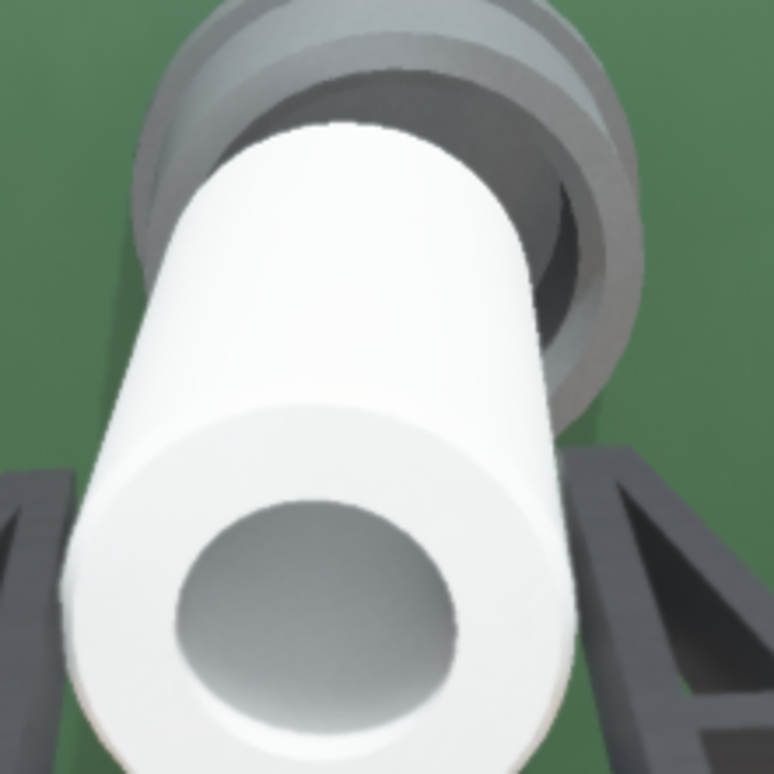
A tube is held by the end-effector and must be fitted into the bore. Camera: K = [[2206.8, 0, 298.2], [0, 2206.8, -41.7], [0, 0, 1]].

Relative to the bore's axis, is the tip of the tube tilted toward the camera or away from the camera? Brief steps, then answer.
If it were straight, the tube would be seen about 24° from end-on
It's seen about 21° from end-on
Its back end leans 24 - 21 = 3° toward the camera, so its tip points away from the camera
=> Away
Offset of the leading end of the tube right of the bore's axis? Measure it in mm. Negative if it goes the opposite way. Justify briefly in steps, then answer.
Tip at (345, 302), bore at (394, 270)
Gap along the axis ≈ 7.4 mm
Pushed straight in, it lands at (342, 265)
Its miss has a component of 51.6 px left
Scale that way ≈ 11.89 px/mm
Offset = 51.6 / 11.89 = 4.3 mm
=> -4.3
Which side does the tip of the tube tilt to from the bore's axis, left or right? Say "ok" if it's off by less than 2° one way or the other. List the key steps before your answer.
Tip at (345, 302)
50 mm back along its center line: (317, 607)
If it were straight, that would be at (372, 656)
The difference has a component of 49.2 px left
At about 16.99 px/mm, that's 49.2 / 16.99 = 2.9 mm
Its back end leans asin(2.9 / 50) = 3° that way, so its tip points right
=> Right
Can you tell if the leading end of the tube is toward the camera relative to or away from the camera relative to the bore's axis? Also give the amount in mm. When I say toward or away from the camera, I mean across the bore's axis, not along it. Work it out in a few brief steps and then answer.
Tip at (345, 302), bore at (394, 270)
Gap along the axis ≈ 7.4 mm
Pushed straight in, it lands at (342, 265)
Its miss has a component of 10.2 px toward the camera
Scale that way ≈ 11.0 px/mm
Offset = 10.2 / 11.0 = 0.9 mm
=> Toward, 0.9 mm
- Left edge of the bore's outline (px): (207, 289)
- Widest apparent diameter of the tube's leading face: 369 px
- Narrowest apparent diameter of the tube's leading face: 346 px
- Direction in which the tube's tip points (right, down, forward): [0.05, -0.21, 0.98]
